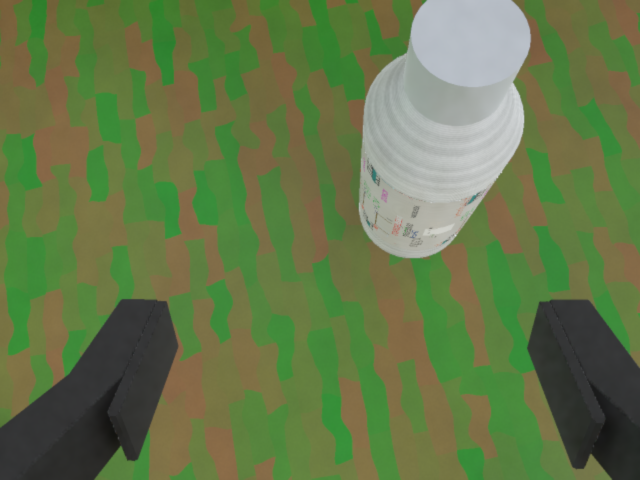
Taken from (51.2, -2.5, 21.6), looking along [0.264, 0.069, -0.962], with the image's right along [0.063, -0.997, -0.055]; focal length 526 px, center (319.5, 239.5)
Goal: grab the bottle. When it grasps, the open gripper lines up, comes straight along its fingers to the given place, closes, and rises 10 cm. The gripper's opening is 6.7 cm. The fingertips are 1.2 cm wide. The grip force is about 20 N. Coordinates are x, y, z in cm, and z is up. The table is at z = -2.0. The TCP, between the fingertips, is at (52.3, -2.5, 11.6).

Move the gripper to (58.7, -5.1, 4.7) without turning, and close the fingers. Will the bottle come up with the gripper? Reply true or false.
true

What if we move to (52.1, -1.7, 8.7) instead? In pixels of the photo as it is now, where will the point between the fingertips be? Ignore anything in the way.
(317, 343)

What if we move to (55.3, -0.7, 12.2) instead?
(265, 161)
